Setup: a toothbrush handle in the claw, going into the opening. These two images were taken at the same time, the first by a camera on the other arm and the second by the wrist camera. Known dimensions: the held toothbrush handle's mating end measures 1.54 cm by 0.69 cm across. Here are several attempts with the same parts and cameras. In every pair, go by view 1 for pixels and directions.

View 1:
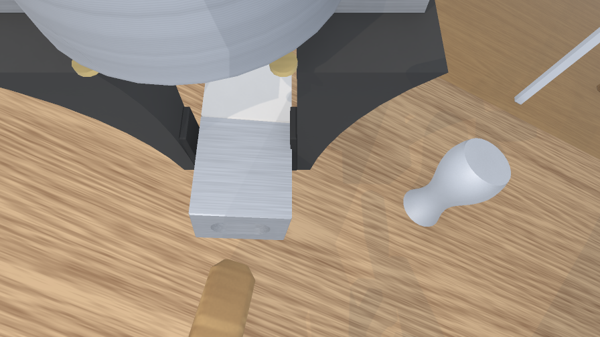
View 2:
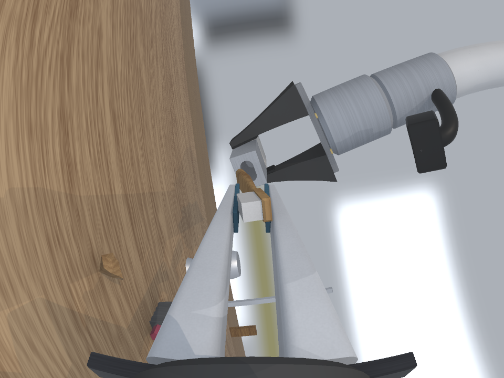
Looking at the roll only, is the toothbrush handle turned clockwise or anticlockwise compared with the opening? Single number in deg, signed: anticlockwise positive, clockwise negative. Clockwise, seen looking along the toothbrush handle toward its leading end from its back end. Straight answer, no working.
-14.0
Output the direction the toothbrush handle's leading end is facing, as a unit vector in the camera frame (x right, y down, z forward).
[0.13, -0.71, 0.69]

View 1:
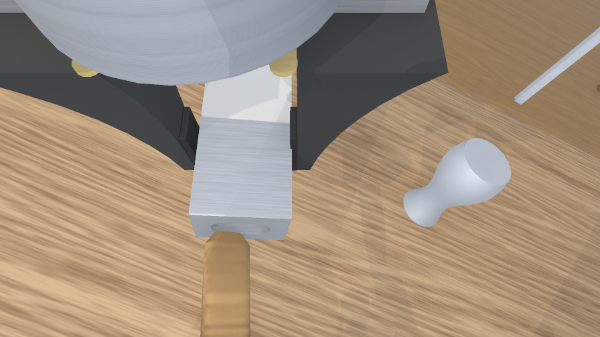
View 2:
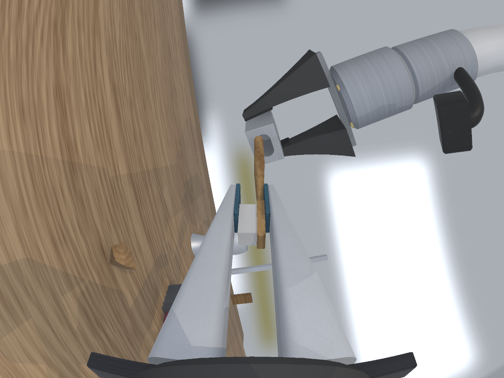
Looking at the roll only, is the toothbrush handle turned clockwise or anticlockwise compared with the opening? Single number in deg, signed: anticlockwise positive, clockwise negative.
-18.8
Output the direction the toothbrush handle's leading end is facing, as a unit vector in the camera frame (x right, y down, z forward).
[-0.06, -0.90, 0.43]

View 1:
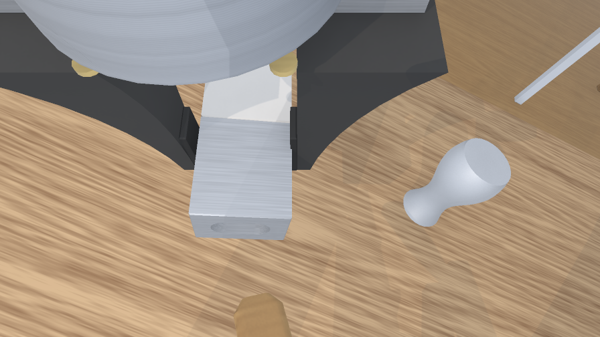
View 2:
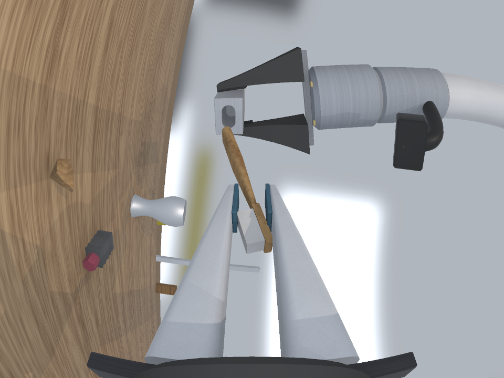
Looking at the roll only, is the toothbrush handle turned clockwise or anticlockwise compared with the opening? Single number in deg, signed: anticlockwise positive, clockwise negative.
0.0
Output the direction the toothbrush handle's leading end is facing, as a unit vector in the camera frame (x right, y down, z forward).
[-0.28, -0.72, 0.63]

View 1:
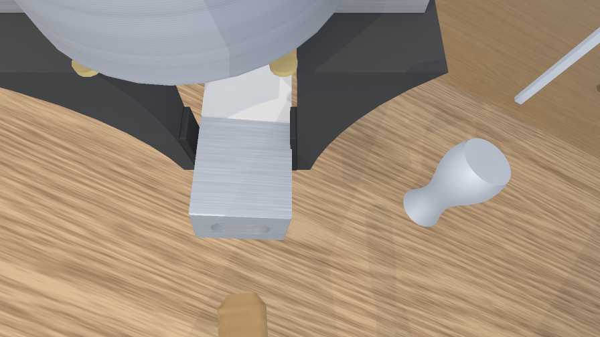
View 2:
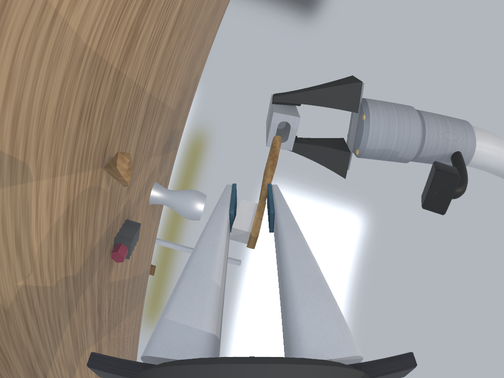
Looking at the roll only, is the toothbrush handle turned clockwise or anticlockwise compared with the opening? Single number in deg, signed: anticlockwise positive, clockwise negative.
-2.1
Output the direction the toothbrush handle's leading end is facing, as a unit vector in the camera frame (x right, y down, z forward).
[-0.09, -0.94, 0.33]

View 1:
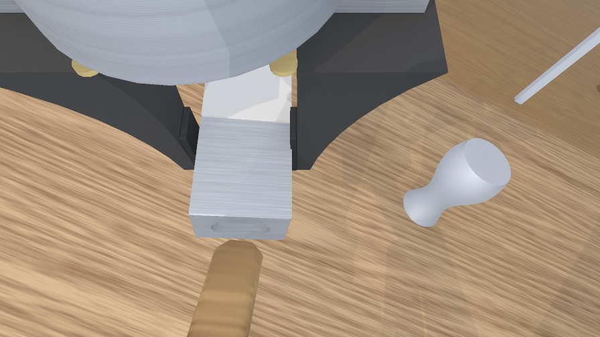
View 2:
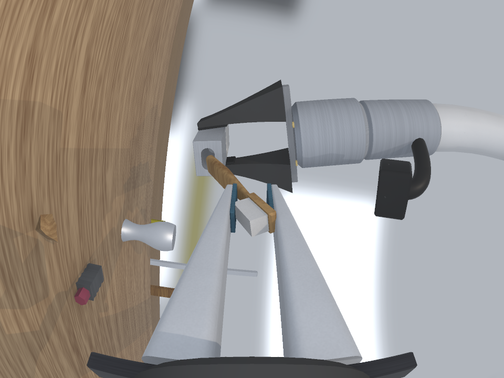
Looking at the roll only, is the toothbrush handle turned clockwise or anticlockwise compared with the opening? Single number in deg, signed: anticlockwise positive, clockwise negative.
4.9
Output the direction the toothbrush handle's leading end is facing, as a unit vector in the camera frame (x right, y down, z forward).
[0.07, -0.60, 0.80]
